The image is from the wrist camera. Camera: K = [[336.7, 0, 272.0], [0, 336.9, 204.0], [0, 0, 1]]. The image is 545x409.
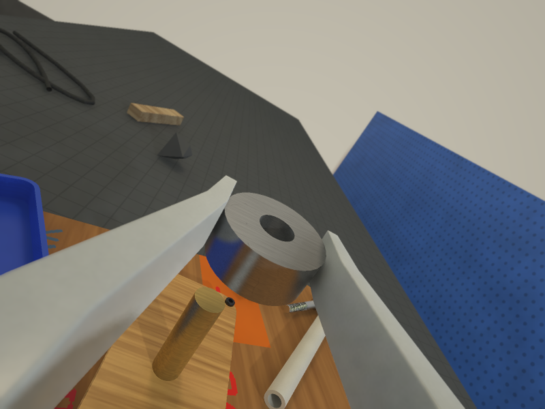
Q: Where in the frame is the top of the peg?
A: (210, 299)
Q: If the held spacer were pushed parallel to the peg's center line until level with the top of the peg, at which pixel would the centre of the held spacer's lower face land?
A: (224, 307)
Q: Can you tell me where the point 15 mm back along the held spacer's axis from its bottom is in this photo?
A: (274, 231)
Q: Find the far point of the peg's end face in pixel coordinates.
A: (216, 290)
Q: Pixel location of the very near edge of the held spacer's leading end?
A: (236, 294)
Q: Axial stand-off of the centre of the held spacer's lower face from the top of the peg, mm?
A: 23.9 mm
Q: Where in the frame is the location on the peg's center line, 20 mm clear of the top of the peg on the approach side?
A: (234, 261)
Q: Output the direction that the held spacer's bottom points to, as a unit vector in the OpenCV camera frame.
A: [-0.47, 0.77, 0.43]
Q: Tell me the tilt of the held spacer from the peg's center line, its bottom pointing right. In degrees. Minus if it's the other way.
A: 1
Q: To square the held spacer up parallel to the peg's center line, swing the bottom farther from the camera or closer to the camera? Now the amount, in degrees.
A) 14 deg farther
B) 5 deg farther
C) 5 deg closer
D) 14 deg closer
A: C
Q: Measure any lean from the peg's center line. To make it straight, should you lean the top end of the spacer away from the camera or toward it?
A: away
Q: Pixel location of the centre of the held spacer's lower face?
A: (255, 262)
